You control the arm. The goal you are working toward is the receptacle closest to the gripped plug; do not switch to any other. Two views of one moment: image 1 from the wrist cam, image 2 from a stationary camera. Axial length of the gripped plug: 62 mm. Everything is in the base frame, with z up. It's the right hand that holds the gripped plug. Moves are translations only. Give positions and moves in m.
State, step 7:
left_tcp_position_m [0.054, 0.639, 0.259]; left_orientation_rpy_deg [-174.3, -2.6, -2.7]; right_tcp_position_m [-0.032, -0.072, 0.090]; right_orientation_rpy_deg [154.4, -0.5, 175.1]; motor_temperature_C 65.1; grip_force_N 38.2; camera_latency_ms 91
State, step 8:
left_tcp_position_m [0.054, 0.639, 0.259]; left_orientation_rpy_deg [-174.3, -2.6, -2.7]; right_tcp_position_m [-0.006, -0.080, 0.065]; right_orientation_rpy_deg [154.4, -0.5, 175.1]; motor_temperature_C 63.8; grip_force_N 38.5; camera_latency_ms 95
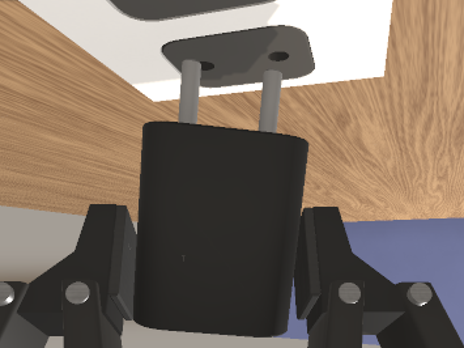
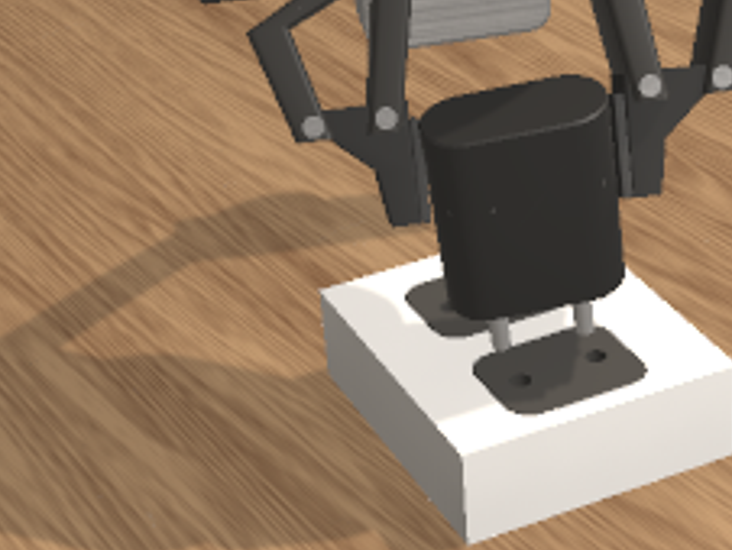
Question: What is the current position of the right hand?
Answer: [-0.006, -0.080, 0.065]
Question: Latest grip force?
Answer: 38.5 N
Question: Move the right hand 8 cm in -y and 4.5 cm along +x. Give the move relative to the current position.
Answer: [0.045, -0.080, 0.000]
